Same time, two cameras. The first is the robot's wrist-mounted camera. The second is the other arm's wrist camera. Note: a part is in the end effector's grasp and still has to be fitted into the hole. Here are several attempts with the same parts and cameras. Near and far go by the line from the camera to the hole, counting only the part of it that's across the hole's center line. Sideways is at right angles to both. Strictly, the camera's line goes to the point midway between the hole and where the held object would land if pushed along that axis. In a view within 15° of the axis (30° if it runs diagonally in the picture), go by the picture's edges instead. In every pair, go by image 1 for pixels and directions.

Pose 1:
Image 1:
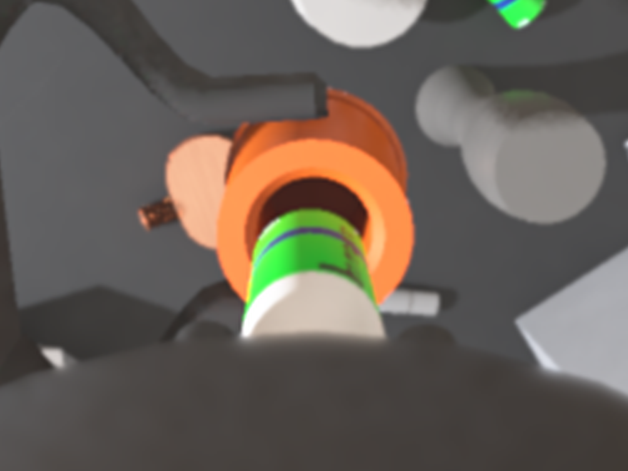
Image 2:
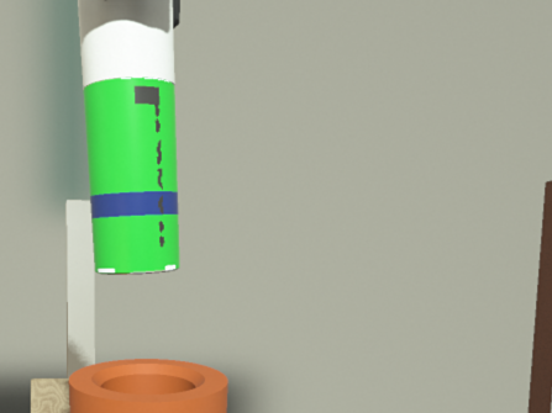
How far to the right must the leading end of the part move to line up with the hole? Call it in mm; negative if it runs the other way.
+0.4
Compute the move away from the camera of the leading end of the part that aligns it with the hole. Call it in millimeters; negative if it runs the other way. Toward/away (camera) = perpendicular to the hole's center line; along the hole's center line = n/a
+1.9
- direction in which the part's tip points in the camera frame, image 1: [-0.02, -0.20, 0.98]
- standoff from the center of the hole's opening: 18.6 mm

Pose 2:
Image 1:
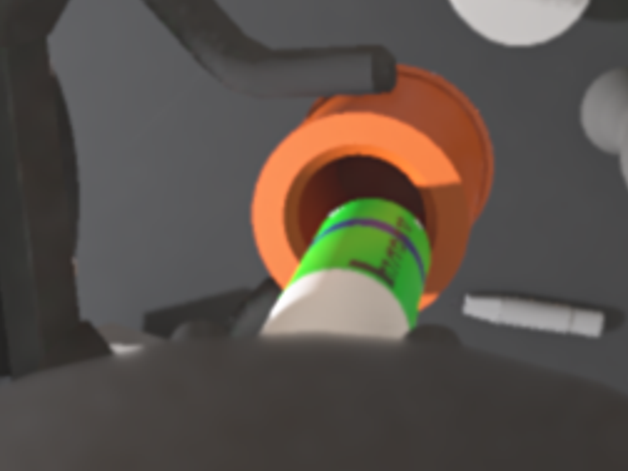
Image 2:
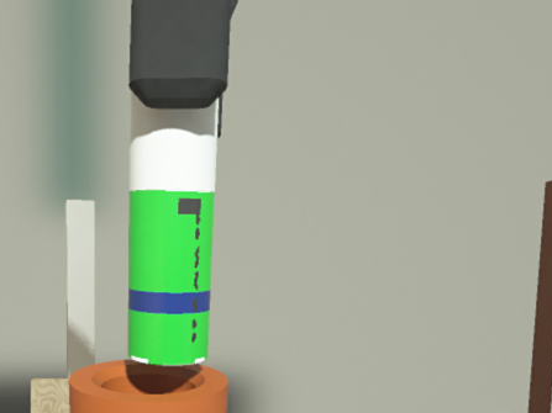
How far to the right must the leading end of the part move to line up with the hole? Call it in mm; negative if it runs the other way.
-3.5
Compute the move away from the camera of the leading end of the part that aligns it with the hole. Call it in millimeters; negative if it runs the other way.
-1.9
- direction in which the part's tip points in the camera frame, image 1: [0.16, -0.24, 0.96]
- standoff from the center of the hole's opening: 3.2 mm

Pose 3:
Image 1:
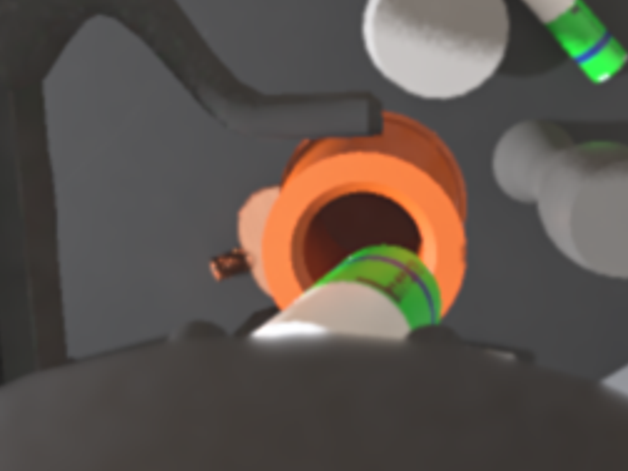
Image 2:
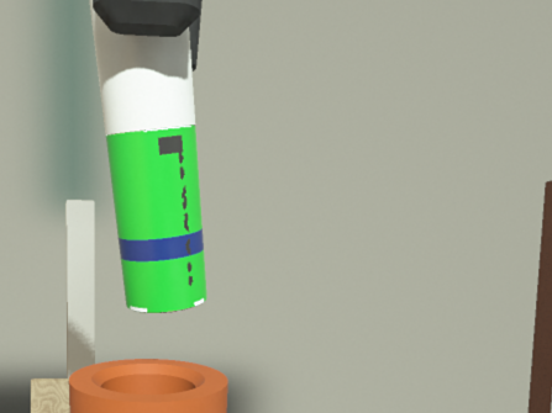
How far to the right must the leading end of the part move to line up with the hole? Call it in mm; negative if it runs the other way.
-3.5
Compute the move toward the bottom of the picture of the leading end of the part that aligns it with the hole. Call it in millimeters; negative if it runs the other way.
-3.0
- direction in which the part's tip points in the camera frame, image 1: [0.20, -0.08, 0.98]
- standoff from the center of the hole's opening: 12.9 mm
